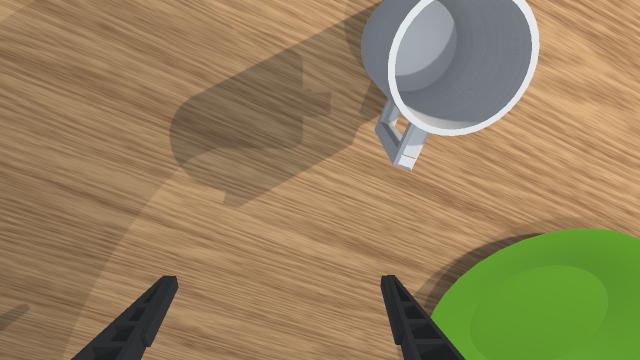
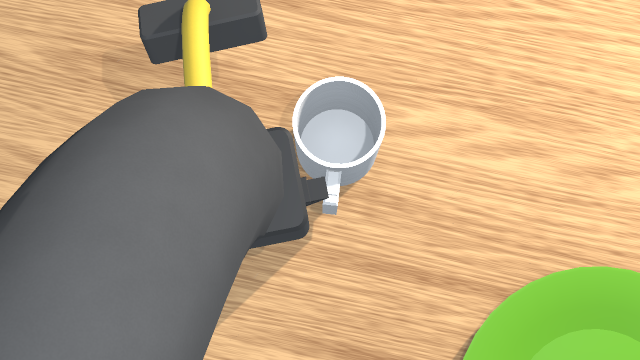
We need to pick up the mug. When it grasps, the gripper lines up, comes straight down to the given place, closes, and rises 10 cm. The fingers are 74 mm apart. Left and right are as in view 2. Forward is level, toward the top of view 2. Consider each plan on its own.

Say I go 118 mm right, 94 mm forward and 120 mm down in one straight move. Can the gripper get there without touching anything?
No.

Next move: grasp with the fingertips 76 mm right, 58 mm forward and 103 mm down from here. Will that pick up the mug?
Yes.

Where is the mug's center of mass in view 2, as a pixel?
(337, 143)
